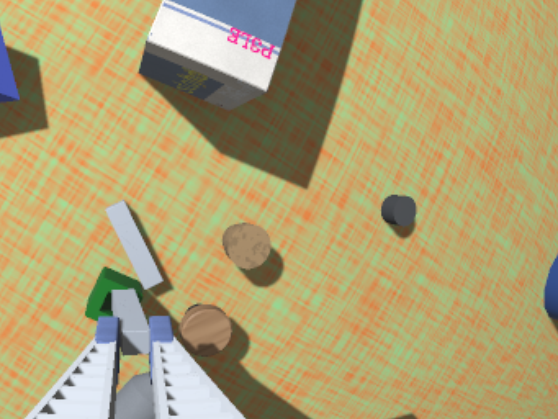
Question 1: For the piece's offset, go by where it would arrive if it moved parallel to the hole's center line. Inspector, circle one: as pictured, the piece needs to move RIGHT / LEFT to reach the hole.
Left

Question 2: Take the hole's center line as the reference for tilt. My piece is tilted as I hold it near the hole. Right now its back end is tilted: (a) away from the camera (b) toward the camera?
a

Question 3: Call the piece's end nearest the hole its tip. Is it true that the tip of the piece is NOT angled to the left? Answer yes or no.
no

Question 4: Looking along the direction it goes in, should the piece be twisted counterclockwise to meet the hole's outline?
No.

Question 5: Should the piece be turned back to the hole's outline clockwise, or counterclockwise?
clockwise

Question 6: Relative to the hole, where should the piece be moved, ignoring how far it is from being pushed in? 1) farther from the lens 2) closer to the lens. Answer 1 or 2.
1

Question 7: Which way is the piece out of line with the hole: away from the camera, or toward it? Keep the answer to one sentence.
It is out of line toward the camera.
